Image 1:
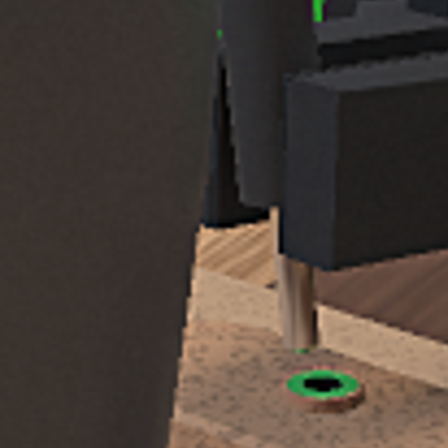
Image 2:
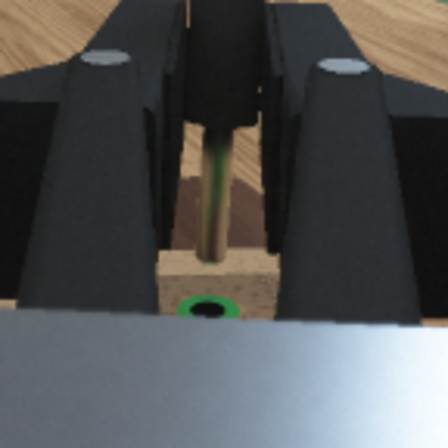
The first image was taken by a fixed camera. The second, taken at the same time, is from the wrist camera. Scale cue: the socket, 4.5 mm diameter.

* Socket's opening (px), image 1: (322, 384)
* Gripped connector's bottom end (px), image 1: (301, 348)
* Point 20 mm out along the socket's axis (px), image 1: (326, 213)
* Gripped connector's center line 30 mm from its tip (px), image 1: (274, 85)
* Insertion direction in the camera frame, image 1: [-0.05, 0.96, 0.29]
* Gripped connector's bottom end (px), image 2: (209, 260)
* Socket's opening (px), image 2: (208, 310)
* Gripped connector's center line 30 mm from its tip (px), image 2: (226, 25)
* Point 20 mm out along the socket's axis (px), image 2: (209, 155)
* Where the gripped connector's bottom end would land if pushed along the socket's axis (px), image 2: (209, 298)
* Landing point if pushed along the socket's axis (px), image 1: (301, 390)
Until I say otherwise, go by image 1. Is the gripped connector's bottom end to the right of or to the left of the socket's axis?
Left
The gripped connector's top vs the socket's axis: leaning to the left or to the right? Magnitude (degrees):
Left, 6°
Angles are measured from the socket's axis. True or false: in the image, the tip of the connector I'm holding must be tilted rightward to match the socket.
False
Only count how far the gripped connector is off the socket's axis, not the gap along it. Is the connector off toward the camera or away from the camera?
toward the camera
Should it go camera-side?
No.
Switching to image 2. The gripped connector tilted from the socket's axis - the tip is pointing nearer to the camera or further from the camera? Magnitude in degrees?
Nearer, 6°
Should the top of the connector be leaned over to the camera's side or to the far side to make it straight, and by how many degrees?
To the camera's side, 6 degrees.
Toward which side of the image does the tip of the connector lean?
Left
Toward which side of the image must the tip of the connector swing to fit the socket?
Right
